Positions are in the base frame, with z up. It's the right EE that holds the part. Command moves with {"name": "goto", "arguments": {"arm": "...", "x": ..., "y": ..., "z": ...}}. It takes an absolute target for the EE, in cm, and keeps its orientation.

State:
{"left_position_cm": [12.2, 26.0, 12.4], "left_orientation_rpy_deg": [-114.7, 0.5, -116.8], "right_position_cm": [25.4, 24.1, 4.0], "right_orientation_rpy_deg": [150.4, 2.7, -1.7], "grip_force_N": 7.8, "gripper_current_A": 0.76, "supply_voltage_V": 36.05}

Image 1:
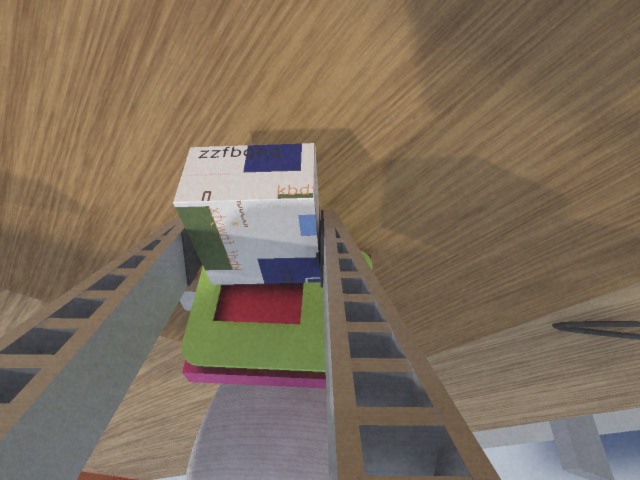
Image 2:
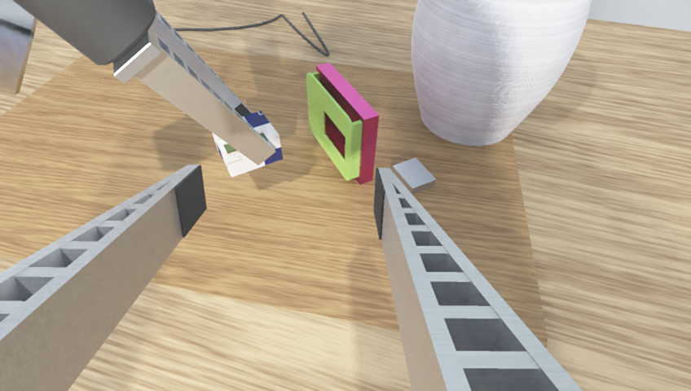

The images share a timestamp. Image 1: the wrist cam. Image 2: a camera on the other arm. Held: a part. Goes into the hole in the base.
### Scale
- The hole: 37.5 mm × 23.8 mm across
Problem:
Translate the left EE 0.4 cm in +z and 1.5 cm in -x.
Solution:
{"name": "goto", "arguments": {"arm": "left", "x": 10.7, "y": 26.0, "z": 12.8}}
